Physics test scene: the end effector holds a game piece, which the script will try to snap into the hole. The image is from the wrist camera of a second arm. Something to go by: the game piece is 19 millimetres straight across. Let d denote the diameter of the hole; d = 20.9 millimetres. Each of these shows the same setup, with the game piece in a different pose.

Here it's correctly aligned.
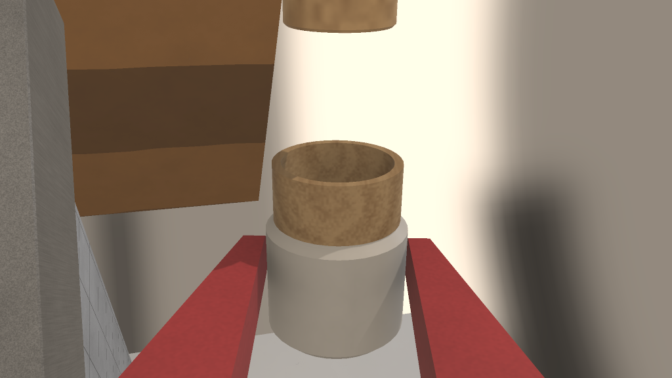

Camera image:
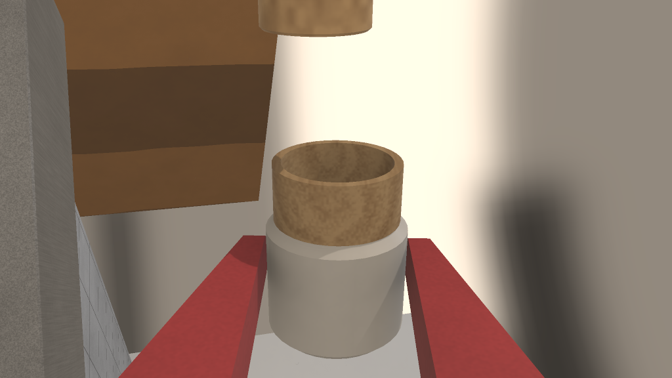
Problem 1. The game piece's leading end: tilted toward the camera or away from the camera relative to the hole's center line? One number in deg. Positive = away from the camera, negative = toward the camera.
0
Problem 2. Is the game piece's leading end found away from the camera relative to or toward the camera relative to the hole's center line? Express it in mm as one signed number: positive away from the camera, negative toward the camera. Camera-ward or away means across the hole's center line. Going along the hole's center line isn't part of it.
0
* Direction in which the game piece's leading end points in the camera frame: [-0.01, 0.92, 0.39]

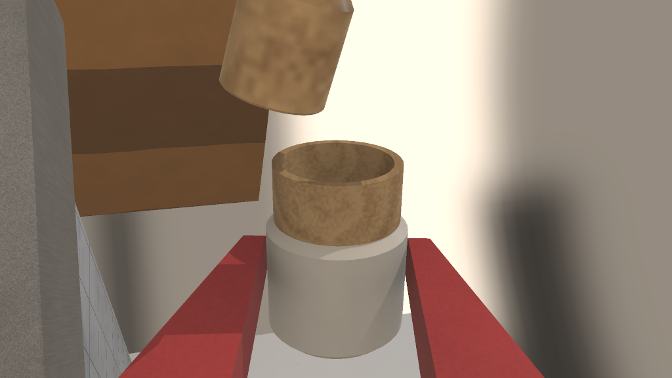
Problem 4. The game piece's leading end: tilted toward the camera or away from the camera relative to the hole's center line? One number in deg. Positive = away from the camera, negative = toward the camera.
2
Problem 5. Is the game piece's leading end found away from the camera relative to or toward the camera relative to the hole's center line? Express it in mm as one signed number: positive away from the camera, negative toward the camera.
1
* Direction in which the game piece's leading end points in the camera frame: [-0.29, 0.87, 0.39]

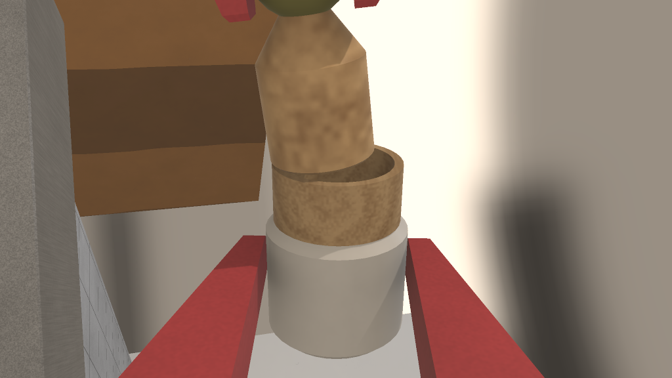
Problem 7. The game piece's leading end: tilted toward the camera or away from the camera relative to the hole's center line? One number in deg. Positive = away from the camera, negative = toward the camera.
2
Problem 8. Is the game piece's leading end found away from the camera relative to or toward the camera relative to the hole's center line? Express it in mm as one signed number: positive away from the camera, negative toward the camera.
0
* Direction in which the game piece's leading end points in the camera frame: [0.11, 0.90, 0.41]

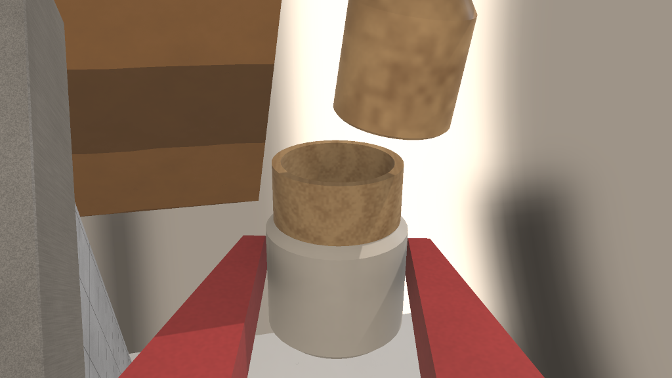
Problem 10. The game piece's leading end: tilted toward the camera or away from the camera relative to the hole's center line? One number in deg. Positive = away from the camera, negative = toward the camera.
5
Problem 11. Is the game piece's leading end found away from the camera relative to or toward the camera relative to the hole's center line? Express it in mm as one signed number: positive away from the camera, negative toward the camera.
-10
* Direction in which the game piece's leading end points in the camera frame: [-0.13, 0.87, 0.47]

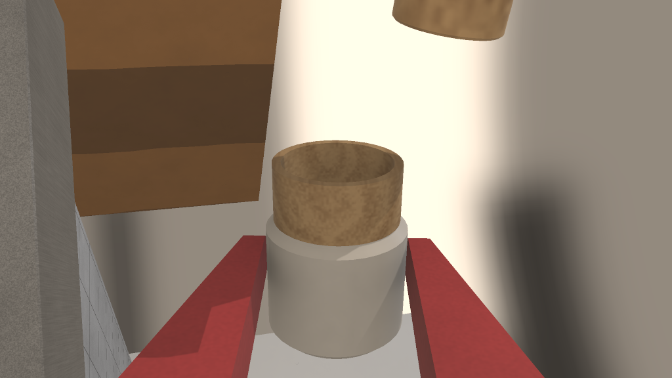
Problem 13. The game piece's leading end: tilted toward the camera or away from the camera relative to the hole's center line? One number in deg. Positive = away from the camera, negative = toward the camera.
3
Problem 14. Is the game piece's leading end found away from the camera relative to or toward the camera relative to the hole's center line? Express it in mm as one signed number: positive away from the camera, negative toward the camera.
2
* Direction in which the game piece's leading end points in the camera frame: [-0.14, 0.88, 0.45]

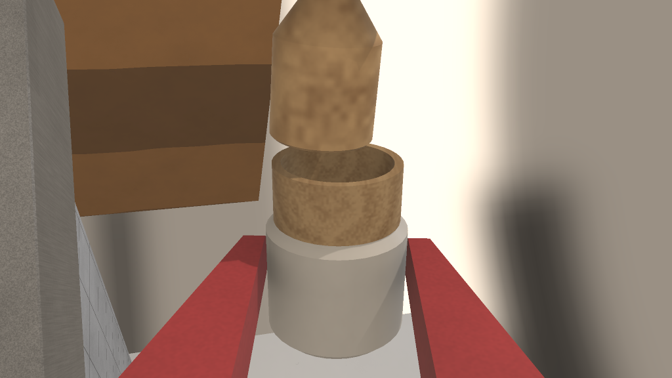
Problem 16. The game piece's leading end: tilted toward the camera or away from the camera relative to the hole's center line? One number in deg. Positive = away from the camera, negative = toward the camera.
0
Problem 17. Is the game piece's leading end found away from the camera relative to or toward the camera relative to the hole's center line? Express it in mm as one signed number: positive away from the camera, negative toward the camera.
2
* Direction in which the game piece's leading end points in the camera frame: [-0.07, 0.92, 0.39]

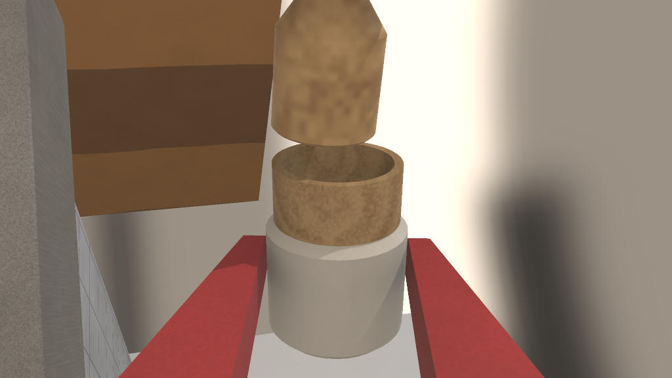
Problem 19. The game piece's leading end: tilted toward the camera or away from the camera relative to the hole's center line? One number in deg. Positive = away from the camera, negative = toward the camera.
3
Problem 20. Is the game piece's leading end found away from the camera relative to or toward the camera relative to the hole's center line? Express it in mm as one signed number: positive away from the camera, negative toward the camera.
1
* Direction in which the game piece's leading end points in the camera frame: [-0.08, 0.90, 0.43]
